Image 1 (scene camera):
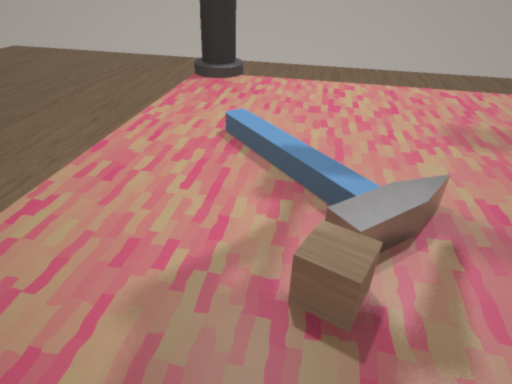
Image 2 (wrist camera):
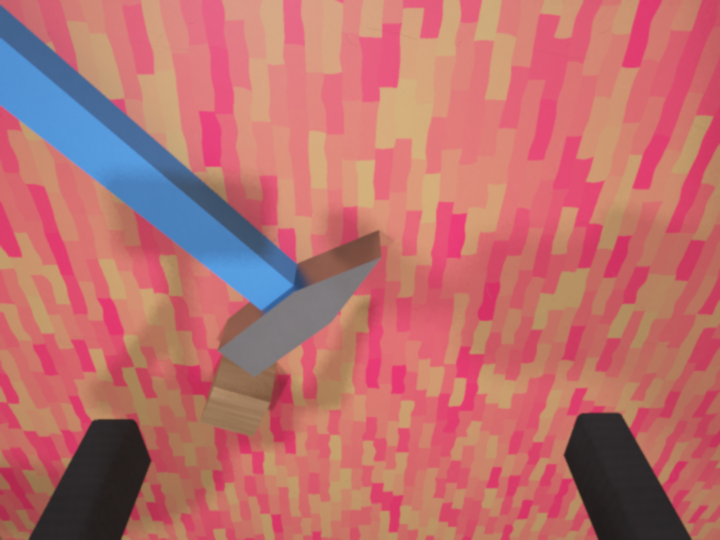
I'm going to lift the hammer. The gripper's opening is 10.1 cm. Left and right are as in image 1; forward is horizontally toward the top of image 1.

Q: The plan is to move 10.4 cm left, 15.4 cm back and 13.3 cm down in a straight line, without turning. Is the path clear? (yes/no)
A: yes
